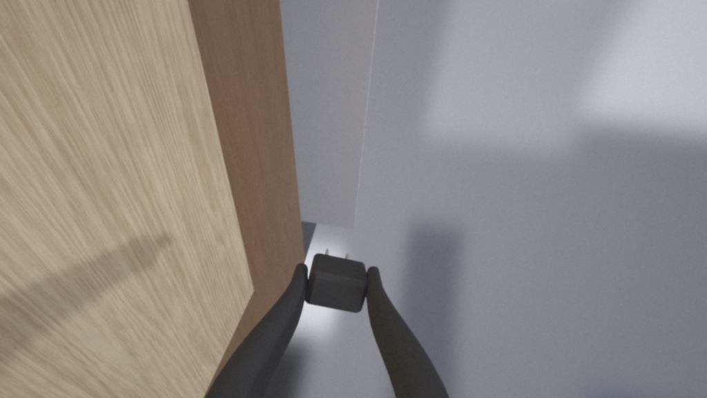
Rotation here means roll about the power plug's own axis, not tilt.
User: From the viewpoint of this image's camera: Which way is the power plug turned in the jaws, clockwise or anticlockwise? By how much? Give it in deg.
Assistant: 11 degrees clockwise
